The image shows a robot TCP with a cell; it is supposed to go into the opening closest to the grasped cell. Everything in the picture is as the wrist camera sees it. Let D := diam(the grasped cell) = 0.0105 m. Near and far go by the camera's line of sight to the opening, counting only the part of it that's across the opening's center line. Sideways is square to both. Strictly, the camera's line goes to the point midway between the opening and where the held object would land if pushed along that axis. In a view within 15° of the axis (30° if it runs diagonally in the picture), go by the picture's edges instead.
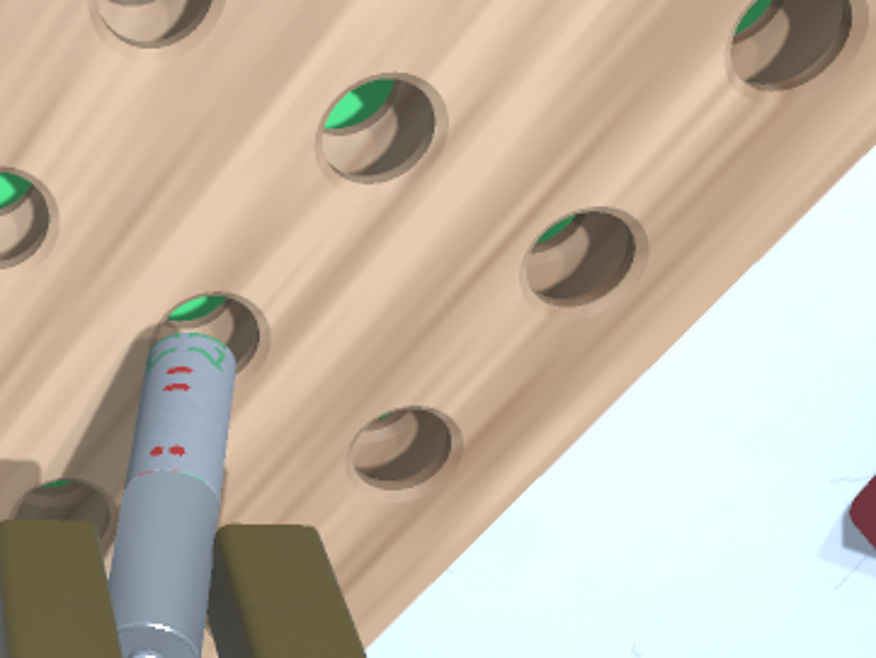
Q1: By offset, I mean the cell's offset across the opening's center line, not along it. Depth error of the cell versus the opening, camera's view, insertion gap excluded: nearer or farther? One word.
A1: nearer
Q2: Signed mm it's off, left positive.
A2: 3 mm
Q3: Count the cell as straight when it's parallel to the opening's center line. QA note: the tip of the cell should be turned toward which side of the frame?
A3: Left
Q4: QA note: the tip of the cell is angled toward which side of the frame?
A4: Right
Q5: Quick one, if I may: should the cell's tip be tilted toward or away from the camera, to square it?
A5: Away
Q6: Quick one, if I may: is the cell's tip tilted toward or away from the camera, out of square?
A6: Toward
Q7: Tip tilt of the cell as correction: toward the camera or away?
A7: As correction, the tip should be tilted 8° away from the camera.
